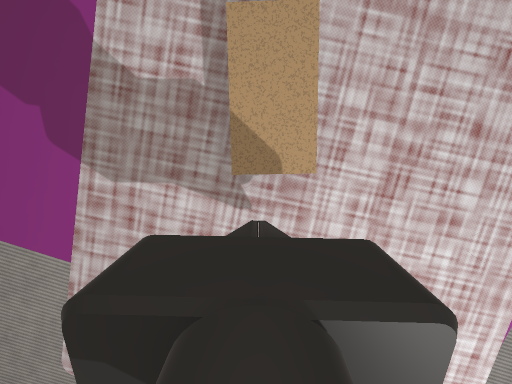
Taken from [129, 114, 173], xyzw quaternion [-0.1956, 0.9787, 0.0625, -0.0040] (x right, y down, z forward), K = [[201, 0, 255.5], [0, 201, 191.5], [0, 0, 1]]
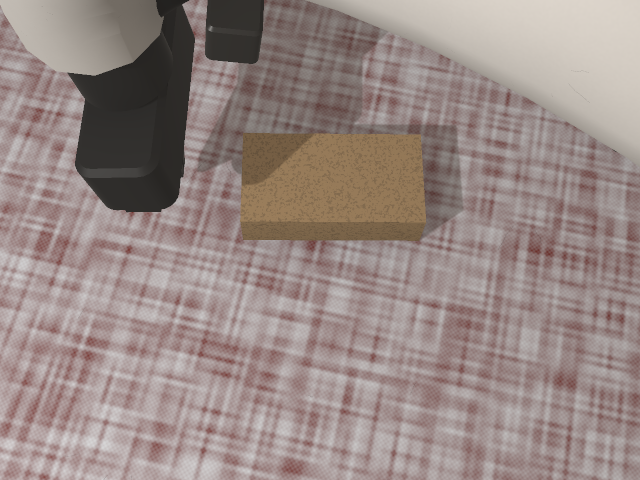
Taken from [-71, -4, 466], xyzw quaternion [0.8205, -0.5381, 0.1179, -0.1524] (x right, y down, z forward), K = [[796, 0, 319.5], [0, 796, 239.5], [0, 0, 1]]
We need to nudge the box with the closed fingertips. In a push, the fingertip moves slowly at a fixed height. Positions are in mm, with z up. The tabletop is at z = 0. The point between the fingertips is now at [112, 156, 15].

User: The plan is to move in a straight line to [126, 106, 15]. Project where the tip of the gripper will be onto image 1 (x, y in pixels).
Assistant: [266, 158]

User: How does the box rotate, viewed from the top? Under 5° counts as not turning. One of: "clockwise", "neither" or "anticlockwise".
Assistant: neither

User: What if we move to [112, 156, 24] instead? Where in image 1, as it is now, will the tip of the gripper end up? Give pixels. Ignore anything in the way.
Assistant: [258, 226]
